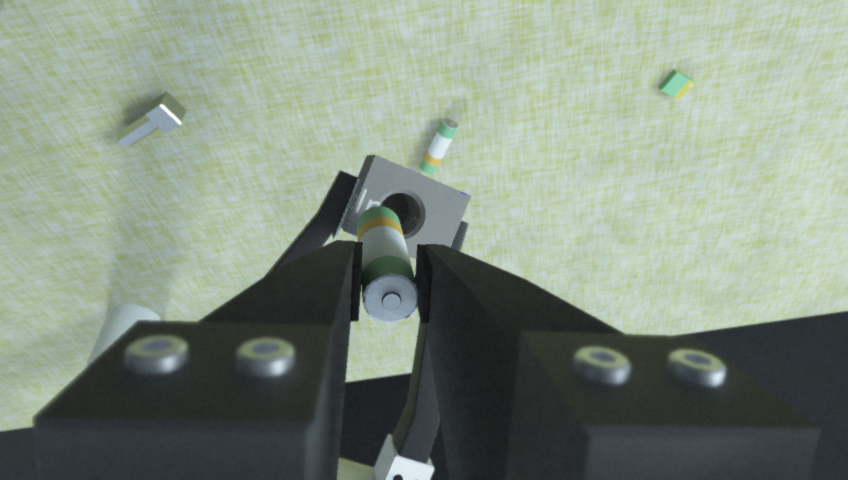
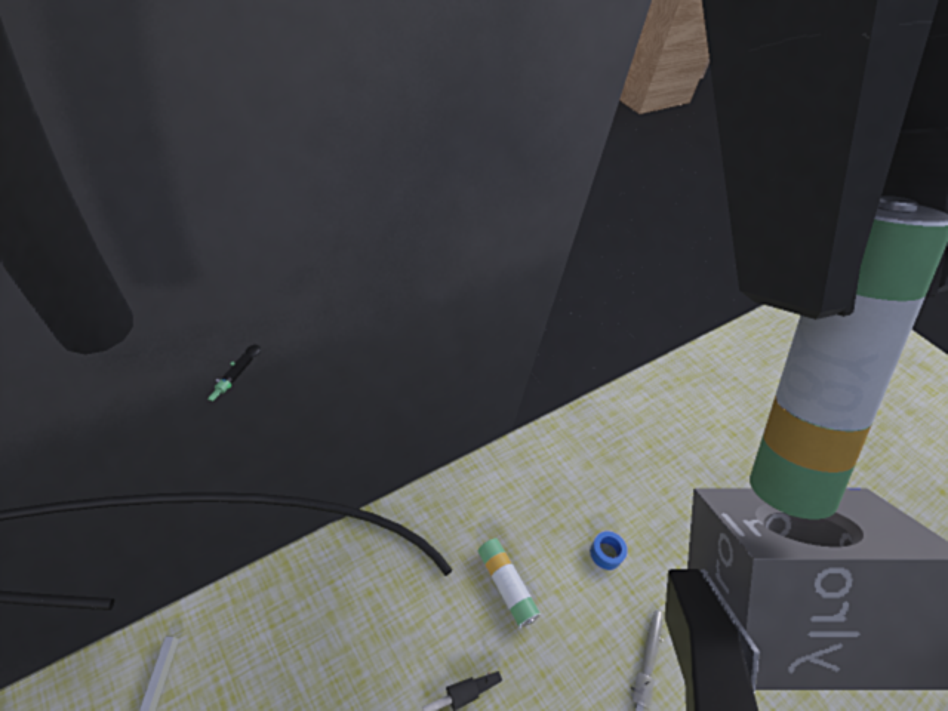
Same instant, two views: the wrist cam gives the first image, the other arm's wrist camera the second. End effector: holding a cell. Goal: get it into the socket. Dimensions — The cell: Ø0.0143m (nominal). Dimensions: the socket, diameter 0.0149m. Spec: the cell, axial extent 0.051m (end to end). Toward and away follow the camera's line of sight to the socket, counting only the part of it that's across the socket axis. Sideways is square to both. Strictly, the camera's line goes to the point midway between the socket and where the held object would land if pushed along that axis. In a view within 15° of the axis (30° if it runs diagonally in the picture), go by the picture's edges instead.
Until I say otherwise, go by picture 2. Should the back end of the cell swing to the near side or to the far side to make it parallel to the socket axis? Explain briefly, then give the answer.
If it were straight, the cell would be seen about 68° from end-on
It's seen about 56° from end-on
Its back end leans 68 - 56 = 12° to the near side, so its tip points to the far side
So: Far side
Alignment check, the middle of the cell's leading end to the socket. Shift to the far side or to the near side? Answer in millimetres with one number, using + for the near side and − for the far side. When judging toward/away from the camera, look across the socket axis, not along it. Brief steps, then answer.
Tip at [792, 492], socket at [807, 522]
Gap along the axis ≈ 9.0 mm
Pushed straight in, it lands at [786, 539]
Its miss has a component of 20.7 px to the near side
Scale that way ≈ 2.31 px/mm
Offset = 20.7 / 2.31 = 9.0 mm
So: -9.0
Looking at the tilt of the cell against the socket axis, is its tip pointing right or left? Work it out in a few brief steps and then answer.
Tip at [792, 492]
50 mm back along its center line: [894, 209]
If it were straight, that would be at [825, 199]
The difference has a component of 67.0 px right
At about 7.92 px/mm, that's 67.0 / 7.92 = 8.5 mm
Its back end leans asin(8.5 / 50) = 10° that way, so its tip points left
So: Left
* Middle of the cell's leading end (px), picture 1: [378, 226]
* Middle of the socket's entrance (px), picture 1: [400, 214]
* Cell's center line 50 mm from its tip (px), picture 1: [391, 299]
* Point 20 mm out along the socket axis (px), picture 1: [411, 220]
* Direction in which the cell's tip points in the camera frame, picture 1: [-0.13, -0.38, 0.92]
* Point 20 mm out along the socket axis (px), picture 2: [820, 421]
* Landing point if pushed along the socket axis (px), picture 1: [374, 223]
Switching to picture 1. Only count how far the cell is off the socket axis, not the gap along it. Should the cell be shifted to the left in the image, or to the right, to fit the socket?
It should be shifted to the right.
